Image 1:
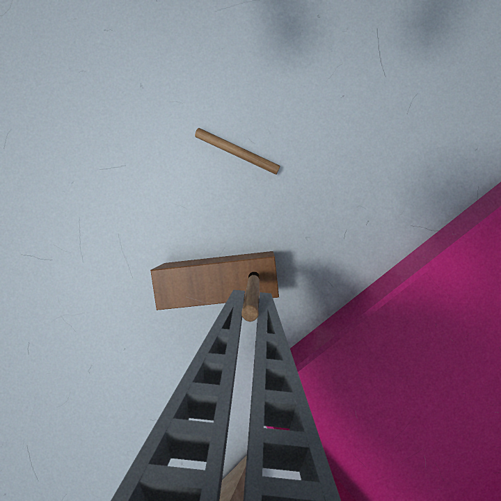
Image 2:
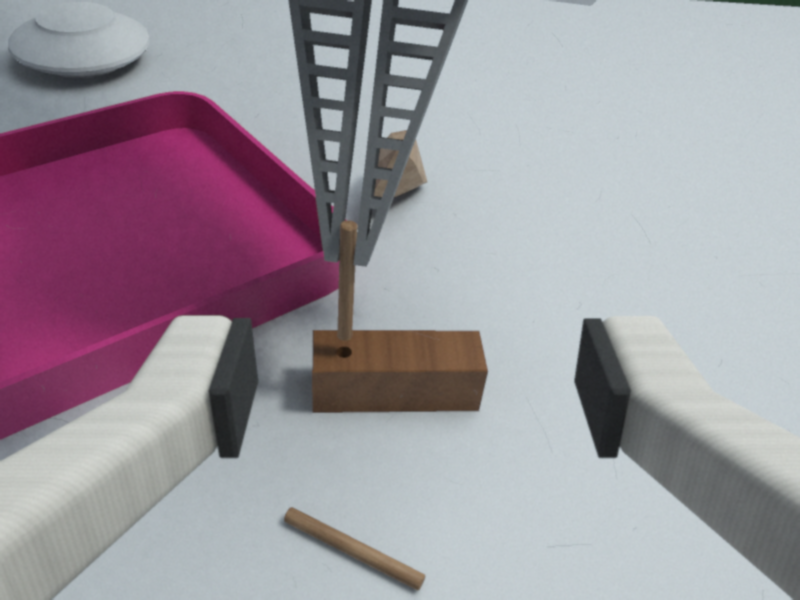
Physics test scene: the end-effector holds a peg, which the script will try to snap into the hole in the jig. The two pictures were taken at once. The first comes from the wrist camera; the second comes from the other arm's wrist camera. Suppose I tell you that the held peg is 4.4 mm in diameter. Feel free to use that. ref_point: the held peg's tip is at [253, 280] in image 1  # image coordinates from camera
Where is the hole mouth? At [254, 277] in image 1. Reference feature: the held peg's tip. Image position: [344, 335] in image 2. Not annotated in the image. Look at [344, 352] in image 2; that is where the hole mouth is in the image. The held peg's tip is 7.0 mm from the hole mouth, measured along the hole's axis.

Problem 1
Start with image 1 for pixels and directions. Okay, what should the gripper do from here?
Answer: It's lined up and straight, so slide it straight in.
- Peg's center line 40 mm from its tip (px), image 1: [250, 313]
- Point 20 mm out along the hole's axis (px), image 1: [252, 288]
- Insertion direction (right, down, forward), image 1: [0.02, -0.10, 0.99]
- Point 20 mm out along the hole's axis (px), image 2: [346, 303]
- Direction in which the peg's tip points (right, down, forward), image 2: [-0.08, 0.73, 0.68]
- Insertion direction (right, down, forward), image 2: [-0.08, 0.73, 0.68]
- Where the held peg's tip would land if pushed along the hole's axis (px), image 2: [344, 352]
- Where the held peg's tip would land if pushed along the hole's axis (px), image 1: [254, 276]
